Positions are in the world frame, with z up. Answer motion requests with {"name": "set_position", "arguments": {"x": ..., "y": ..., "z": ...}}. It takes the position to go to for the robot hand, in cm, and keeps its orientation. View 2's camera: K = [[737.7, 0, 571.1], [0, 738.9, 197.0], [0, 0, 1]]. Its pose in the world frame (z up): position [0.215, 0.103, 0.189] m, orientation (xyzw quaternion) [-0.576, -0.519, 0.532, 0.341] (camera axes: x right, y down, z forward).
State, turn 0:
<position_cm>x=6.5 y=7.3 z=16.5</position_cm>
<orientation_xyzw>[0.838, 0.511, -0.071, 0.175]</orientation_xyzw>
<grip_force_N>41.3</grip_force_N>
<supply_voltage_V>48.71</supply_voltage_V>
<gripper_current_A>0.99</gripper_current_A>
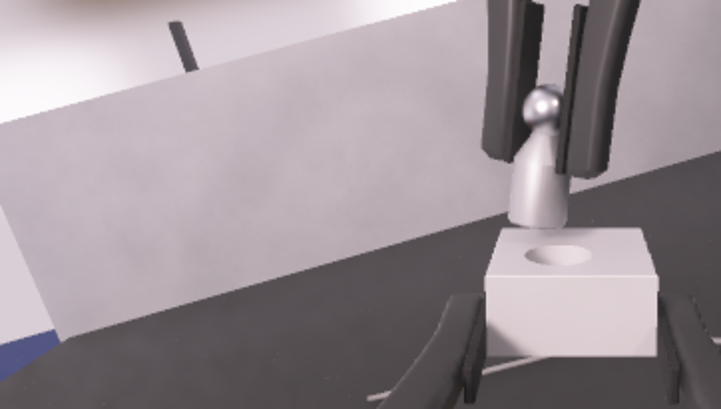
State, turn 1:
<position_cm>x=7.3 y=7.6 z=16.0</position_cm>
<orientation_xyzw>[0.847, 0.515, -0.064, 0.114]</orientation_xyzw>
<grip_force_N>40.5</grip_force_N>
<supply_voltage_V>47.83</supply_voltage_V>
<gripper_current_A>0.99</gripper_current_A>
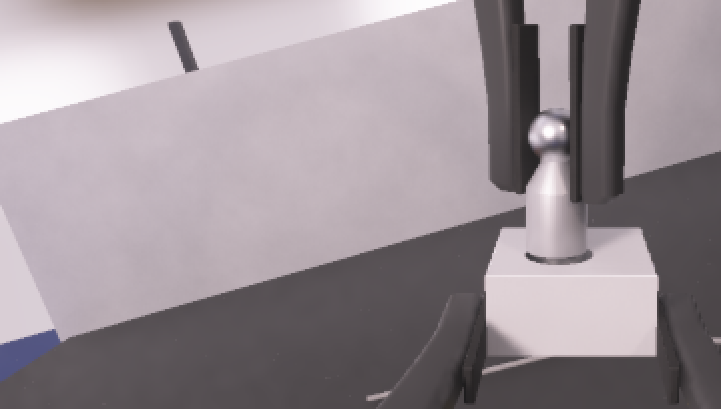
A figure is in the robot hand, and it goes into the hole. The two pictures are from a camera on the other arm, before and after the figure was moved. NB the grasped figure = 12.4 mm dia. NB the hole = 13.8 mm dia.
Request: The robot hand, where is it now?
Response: x=7.3 y=7.6 z=16.0

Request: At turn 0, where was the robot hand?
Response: x=6.5 y=7.3 z=16.5
